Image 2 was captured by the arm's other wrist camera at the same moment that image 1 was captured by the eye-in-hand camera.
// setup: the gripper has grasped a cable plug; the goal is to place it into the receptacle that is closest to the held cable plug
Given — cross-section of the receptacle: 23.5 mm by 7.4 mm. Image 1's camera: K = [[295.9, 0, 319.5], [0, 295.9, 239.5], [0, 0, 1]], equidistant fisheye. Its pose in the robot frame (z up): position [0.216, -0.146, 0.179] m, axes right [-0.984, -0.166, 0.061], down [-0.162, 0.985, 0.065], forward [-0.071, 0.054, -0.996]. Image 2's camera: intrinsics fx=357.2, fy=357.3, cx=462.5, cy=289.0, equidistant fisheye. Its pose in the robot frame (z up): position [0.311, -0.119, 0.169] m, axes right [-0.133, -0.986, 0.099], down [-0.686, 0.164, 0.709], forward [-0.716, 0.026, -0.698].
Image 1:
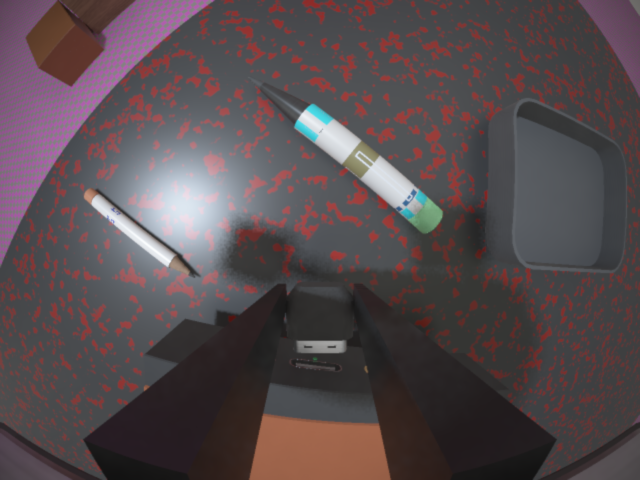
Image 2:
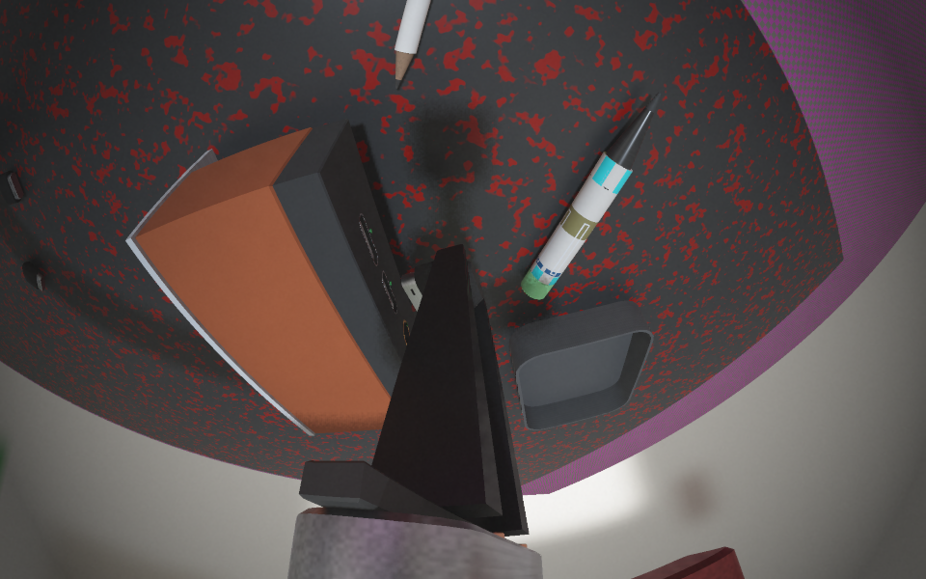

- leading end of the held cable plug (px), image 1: (320, 349)
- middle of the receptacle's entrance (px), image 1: (315, 365)
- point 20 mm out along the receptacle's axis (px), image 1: (323, 326)
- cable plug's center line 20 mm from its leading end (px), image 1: (320, 308)
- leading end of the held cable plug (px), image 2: (411, 296)
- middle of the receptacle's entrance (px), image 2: (389, 293)
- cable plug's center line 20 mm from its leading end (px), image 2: (453, 286)
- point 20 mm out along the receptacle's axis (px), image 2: (432, 286)
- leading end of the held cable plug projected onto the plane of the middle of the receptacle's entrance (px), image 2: (389, 299)
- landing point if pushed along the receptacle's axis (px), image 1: (316, 369)
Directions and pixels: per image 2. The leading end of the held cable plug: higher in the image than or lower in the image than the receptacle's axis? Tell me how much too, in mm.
3 mm lower
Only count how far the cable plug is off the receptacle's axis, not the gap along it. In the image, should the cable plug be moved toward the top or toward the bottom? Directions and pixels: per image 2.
Top
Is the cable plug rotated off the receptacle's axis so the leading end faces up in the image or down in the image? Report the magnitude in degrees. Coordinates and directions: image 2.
3° down
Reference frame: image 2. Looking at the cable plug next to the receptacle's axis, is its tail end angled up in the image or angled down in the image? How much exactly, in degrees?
3° up
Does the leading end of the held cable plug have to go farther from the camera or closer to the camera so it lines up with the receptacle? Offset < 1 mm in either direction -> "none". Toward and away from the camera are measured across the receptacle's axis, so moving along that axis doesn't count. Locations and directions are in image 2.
farther
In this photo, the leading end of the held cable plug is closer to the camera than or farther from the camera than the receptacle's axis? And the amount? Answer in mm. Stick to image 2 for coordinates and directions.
3 mm closer
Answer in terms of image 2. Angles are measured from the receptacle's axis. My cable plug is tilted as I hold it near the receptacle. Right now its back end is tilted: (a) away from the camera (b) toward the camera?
b
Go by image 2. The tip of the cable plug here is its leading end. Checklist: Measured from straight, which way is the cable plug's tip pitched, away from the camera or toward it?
The tip is pitched 10° away from the camera.
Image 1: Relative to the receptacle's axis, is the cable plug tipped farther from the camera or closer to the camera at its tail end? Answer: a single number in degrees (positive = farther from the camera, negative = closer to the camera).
-6
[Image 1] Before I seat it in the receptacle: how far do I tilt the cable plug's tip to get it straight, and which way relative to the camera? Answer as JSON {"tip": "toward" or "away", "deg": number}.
{"tip": "toward", "deg": 6}
